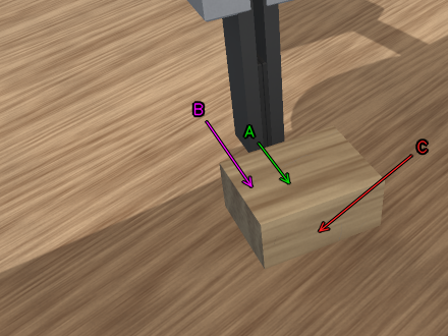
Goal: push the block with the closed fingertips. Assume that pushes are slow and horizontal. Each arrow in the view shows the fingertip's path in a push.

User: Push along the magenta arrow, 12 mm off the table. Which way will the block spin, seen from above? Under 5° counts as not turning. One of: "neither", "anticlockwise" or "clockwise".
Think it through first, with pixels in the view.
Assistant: The push goes from (206, 121) to (251, 186).
In the view, it goes mostly down.
The center of mass is at (300, 194).
The push's line passes left of the center of mass.
Pushing down, left of the center of mass, turns it counterclockwise.
Answer: anticlockwise
